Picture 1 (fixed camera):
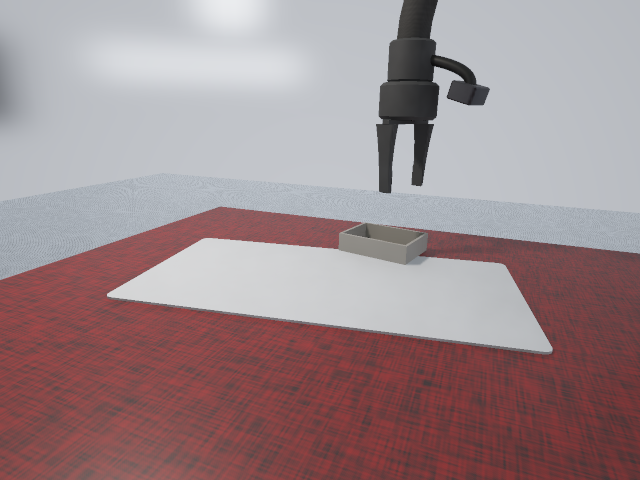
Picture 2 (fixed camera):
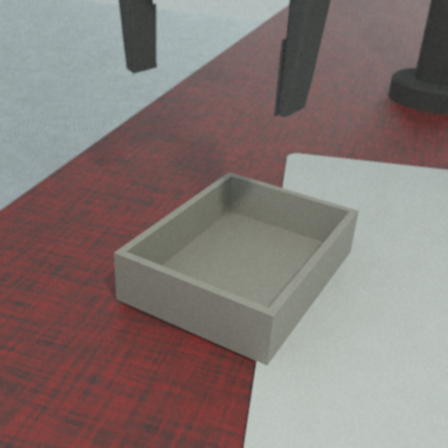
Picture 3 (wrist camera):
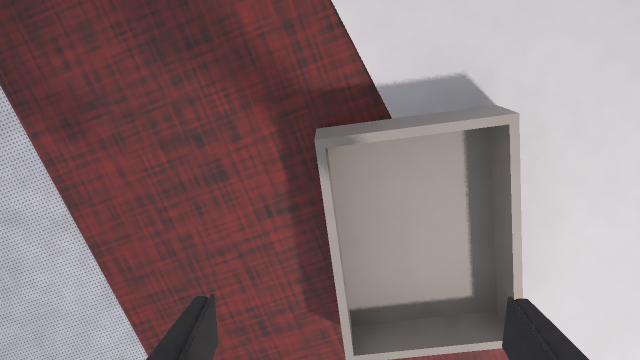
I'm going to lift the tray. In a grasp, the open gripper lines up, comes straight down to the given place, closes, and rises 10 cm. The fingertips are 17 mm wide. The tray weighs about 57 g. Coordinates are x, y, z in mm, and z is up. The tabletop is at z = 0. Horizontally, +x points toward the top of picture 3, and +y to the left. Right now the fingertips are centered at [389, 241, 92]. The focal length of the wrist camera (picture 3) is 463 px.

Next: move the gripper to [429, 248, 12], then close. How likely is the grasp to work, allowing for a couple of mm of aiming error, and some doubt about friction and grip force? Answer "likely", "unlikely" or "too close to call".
too close to call
